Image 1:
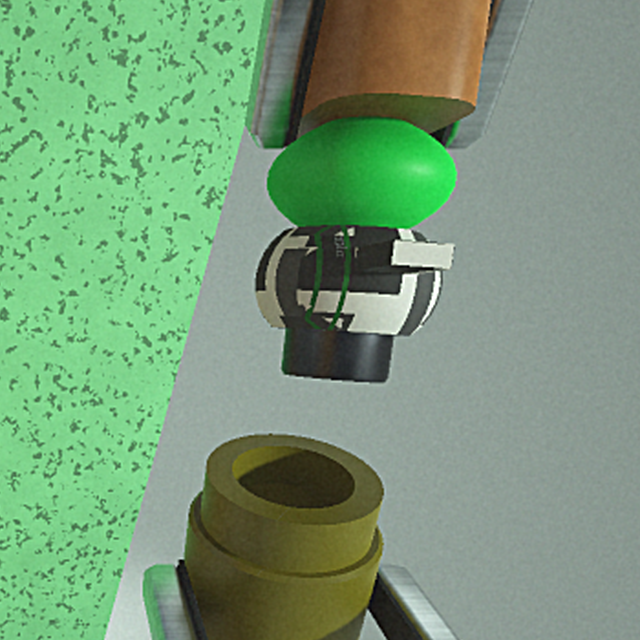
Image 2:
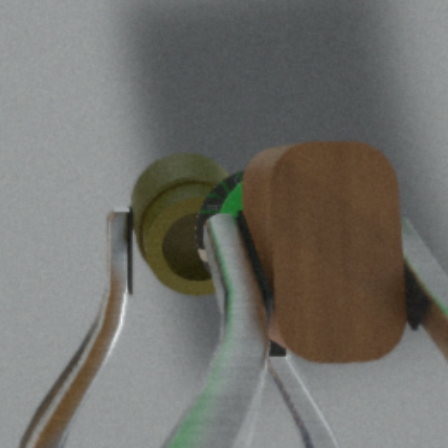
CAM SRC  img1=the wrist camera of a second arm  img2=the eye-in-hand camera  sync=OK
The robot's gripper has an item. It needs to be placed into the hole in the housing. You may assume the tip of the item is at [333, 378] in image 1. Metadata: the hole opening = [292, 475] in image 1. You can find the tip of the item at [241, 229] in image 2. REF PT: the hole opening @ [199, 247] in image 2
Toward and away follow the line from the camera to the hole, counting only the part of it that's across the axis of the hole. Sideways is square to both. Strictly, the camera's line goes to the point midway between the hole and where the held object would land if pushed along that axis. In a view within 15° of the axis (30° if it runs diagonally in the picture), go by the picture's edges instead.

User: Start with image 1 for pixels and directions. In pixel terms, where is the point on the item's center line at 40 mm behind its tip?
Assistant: [373, 55]

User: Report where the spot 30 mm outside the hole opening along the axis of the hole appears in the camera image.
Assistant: [336, 242]

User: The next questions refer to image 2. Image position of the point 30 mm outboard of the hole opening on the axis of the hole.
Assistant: [227, 328]

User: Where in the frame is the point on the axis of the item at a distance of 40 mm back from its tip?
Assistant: [325, 247]

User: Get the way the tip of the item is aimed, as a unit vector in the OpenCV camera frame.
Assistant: [-0.08, 0.13, 0.99]

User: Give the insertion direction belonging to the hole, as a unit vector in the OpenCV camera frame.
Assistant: [-0.01, -0.23, 0.97]

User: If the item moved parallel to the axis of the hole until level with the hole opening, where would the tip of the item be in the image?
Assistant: [230, 209]

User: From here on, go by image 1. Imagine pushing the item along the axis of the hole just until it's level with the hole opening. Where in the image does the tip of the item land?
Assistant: [319, 443]

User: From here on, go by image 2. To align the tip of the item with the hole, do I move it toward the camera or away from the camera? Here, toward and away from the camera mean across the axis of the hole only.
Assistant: away

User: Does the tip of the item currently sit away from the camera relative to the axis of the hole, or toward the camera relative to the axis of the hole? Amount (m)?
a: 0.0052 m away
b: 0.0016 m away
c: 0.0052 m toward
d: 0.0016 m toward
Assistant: c

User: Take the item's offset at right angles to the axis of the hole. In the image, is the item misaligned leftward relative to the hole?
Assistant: No

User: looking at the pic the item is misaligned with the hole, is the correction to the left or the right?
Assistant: to the left

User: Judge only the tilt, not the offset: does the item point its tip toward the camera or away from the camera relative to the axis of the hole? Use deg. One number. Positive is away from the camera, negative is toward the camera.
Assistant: 18

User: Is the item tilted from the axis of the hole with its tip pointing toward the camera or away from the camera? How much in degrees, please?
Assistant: away, 18°
